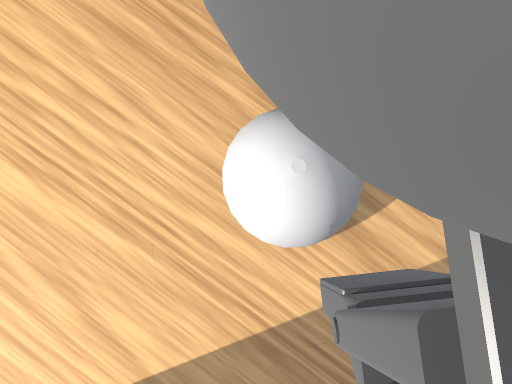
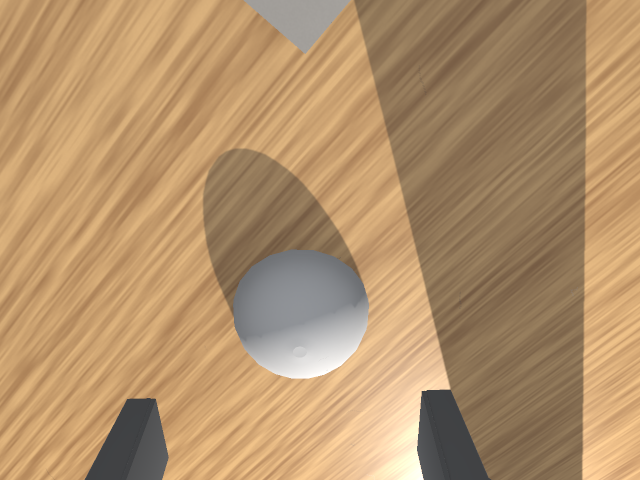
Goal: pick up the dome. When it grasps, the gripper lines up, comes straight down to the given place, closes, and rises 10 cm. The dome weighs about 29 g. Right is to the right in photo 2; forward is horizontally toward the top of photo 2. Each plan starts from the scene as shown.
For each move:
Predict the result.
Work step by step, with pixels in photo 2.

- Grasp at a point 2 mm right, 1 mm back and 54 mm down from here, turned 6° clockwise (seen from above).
Open fingertips: (203, 313) and (398, 326)
Their height above the table: 19 mm
Way in: clear.
The fingers overlap it by 10 mm from their tips.
They meet a corner or a slope.
That's too steep for friction to hold.
Answer: It slips out of the fingers as they lift.

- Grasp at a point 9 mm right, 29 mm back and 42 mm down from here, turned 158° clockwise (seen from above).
Open fingertips: (234, 425) and (412, 365)
Their height above the table: 31 mm
Way in: clear.
Between the pads: nothing. They close 4 mm short of it.
Answer: The fingers miss it, and close on air.
